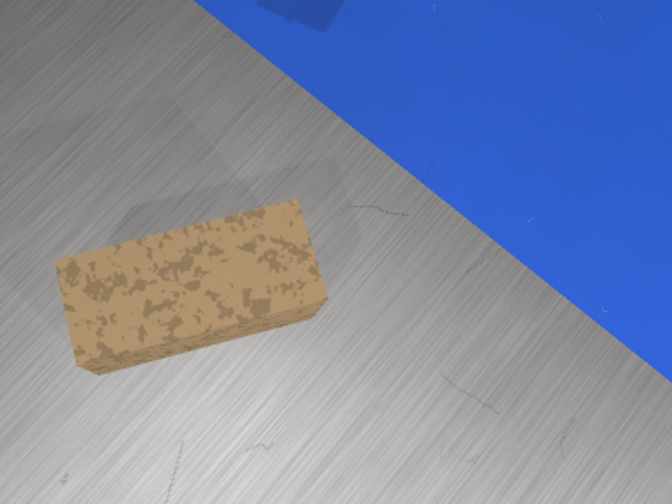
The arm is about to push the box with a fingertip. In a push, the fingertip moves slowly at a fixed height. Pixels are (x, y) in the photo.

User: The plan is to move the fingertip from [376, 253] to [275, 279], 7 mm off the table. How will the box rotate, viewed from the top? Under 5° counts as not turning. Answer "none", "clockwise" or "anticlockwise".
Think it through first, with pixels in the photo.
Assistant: In the photo, it goes mostly left.
The center of mass is at [192, 291]. Projected to the push's height, it's at [194, 297].
The push's line passes through the center of mass.
Pushing left, through the center of mass, slides it with almost no turn.
Answer: none
